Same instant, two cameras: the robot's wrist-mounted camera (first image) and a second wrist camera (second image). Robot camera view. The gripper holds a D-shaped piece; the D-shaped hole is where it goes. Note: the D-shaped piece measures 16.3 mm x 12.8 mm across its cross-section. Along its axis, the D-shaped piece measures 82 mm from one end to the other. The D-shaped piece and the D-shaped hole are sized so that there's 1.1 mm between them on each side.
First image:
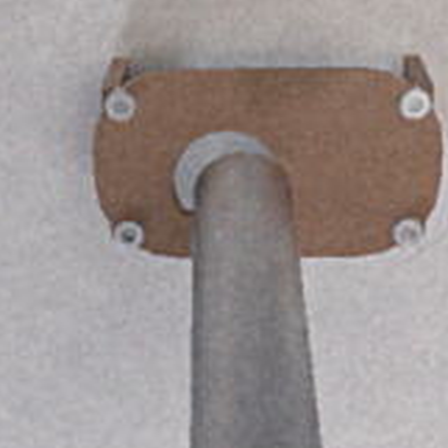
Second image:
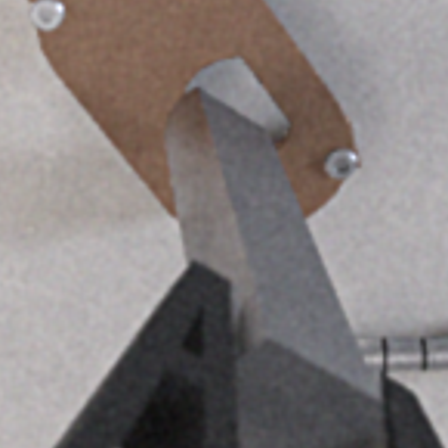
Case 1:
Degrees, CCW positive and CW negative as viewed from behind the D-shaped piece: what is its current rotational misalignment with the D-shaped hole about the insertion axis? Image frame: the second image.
20°
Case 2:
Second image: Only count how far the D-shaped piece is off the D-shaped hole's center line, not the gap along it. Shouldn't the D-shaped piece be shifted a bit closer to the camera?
No
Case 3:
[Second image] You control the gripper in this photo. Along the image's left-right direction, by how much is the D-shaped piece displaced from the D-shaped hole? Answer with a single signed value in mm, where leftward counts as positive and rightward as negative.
+3.4 mm
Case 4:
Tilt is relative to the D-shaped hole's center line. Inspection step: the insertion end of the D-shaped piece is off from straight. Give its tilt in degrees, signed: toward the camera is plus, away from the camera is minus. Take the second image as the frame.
-7°
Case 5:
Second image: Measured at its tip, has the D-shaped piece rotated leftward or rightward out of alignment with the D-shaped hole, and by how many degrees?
Leftward, 6°
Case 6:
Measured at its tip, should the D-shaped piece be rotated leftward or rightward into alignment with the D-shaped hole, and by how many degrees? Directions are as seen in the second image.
Rightward, 6°
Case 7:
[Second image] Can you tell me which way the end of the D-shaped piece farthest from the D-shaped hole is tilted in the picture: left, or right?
Right
